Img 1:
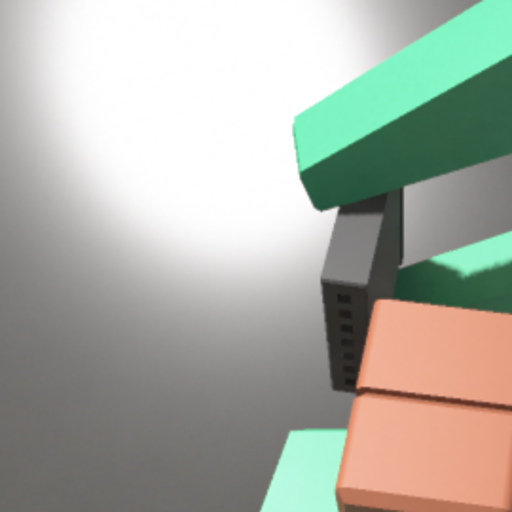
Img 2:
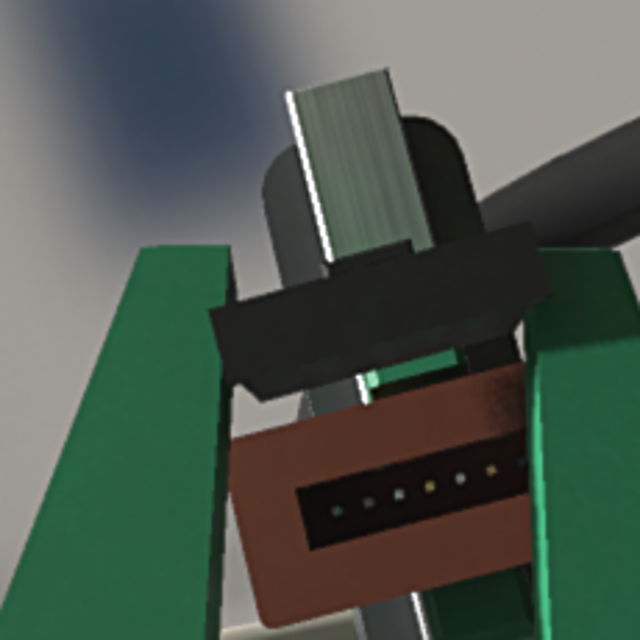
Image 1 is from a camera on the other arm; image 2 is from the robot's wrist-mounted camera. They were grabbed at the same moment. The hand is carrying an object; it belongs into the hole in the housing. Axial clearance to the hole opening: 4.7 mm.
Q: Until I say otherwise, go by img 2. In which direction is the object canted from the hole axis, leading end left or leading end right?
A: Left
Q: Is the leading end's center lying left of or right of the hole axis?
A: Left
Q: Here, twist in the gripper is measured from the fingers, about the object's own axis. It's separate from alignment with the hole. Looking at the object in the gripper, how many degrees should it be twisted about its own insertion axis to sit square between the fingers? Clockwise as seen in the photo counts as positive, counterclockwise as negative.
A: 16.1°
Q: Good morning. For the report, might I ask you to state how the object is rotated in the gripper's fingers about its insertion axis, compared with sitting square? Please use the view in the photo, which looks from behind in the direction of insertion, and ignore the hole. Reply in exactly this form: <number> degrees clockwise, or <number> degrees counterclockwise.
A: 16.1 degrees counterclockwise
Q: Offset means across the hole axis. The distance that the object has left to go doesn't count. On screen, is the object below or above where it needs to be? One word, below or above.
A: above
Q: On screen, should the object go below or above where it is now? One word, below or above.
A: below
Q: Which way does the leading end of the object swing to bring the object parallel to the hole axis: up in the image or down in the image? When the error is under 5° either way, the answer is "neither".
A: neither
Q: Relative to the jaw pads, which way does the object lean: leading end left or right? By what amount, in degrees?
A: 0.0°
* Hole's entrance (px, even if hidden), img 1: [452, 393]
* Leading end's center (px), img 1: [347, 342]
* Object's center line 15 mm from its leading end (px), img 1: [369, 250]
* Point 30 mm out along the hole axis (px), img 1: [483, 205]
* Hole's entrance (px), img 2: [429, 486]
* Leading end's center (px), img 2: [380, 338]
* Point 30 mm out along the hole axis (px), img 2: [427, 481]
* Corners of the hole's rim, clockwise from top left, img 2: [294, 488], [548, 421], [565, 484], [309, 551]
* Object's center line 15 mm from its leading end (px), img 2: [380, 318]
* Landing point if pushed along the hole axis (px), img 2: [381, 344]
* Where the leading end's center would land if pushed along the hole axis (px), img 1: [340, 374]
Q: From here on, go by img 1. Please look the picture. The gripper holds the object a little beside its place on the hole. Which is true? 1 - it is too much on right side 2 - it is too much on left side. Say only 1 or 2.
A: 2
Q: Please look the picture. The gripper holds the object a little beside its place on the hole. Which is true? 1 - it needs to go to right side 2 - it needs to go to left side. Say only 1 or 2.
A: 1
